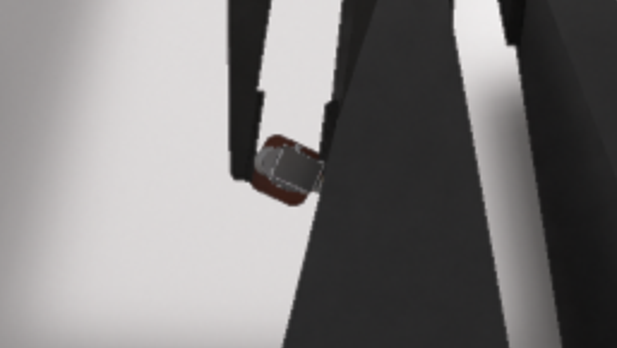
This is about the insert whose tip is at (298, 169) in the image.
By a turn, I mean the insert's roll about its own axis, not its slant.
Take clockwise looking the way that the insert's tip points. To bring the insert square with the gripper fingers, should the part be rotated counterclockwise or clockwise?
Clockwise
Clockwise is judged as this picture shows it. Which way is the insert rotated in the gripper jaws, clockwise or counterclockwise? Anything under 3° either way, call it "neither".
Clockwise
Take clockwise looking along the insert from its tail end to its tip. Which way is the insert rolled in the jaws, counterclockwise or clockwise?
Counterclockwise
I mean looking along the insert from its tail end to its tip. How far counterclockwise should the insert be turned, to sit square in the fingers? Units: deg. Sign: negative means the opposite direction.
-17
